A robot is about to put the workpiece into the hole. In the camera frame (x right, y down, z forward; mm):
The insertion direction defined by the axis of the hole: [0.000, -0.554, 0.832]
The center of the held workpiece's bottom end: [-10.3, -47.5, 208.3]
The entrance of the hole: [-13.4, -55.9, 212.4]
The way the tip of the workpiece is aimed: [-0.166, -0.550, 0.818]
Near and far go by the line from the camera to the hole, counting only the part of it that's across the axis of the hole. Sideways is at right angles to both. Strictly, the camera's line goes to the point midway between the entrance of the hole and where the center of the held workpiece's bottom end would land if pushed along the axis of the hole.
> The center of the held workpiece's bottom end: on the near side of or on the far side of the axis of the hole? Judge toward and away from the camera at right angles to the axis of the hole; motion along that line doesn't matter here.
Far side
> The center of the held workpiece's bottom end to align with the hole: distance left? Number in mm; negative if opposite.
3.9
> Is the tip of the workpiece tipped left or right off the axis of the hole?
Left
